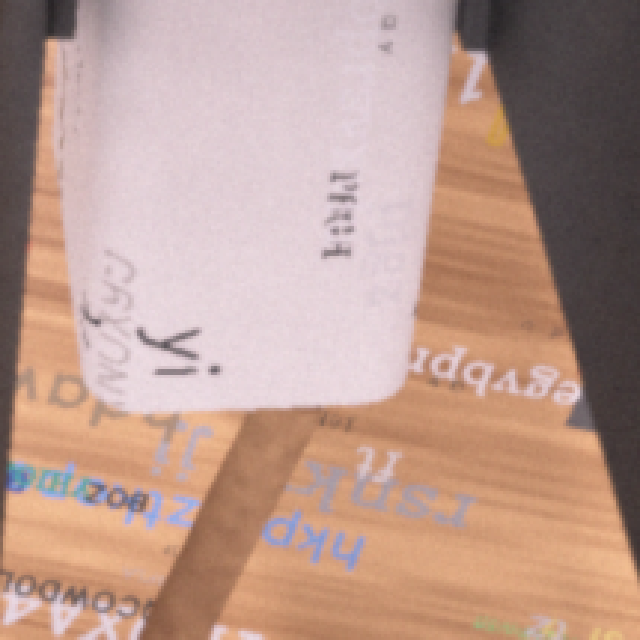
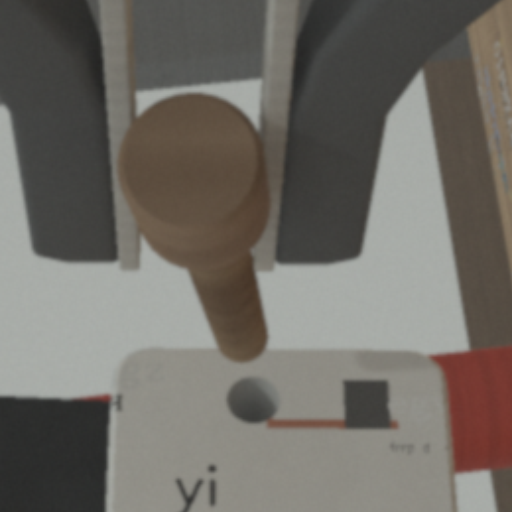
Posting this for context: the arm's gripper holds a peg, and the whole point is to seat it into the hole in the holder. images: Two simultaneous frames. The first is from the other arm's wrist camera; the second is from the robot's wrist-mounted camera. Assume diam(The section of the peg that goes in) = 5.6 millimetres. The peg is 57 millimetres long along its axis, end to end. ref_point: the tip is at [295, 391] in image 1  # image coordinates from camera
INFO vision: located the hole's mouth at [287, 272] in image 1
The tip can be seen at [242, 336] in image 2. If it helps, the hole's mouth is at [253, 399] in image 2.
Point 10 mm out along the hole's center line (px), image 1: [277, 366]
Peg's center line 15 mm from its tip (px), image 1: [225, 532]
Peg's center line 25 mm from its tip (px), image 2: [225, 279]
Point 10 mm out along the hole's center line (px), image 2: [257, 353]
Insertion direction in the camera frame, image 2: [0.00, 0.47, 0.88]
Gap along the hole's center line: 11.3 mm
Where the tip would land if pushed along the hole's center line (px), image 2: [238, 389]
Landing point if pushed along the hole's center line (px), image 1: [307, 284]
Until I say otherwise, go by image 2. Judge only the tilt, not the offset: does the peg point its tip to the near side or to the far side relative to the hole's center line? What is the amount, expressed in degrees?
20.4° to the far side
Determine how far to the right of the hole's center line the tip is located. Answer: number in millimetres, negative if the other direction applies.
-1.7
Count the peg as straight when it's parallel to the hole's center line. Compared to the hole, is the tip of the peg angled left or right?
Right.
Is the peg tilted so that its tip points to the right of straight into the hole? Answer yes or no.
yes
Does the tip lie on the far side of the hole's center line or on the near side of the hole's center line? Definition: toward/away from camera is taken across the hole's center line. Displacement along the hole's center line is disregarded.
Far side
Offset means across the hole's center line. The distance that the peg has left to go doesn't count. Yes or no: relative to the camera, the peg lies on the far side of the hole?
Yes
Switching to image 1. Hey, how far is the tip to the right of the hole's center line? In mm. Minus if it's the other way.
1.7
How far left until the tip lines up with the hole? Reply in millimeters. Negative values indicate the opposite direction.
1.7
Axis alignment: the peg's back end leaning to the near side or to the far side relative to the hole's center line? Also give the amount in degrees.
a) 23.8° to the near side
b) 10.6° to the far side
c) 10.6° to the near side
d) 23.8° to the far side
c
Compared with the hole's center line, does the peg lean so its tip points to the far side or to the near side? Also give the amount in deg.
10.6° to the far side
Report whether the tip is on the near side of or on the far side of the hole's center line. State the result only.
Near side
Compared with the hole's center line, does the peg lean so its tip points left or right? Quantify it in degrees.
17.9° right
